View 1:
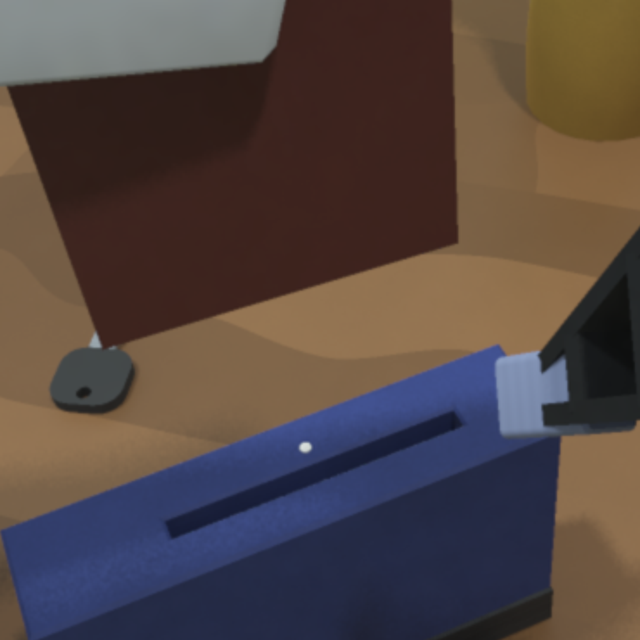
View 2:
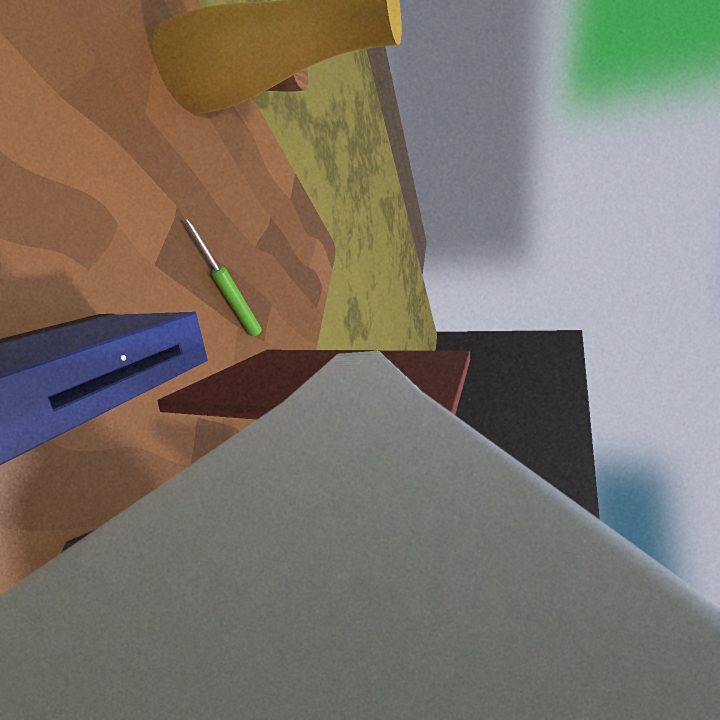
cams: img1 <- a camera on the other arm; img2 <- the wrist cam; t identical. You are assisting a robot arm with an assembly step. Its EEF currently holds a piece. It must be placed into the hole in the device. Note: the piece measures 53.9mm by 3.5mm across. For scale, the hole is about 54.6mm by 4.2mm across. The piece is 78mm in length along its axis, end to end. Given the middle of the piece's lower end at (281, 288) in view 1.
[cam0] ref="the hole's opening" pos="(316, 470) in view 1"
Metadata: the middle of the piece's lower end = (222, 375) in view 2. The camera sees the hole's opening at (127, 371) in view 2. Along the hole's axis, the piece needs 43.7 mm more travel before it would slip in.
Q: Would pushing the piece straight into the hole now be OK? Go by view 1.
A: No. Twist the piece 3.7° anticlockwise, as seen from its rear end. Then guide it straight in.
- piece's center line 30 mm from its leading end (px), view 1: (249, 116)
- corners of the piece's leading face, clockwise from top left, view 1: (98, 334), (449, 229), (458, 244), (102, 351)
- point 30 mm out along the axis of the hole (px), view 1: (295, 352)
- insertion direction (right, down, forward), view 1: [0.08, 0.65, 0.75]
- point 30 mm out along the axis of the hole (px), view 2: (190, 373)
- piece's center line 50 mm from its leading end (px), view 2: (363, 379)
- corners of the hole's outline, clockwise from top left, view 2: (49, 397), (179, 344), (182, 353), (54, 409)
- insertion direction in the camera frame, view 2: [-0.94, -0.01, 0.34]
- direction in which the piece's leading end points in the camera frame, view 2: [-0.94, -0.01, 0.34]
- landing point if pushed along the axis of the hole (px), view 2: (126, 371)
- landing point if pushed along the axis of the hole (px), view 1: (315, 471)
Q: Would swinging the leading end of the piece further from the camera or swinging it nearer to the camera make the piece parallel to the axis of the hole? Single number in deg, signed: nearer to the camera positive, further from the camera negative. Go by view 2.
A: 0.0
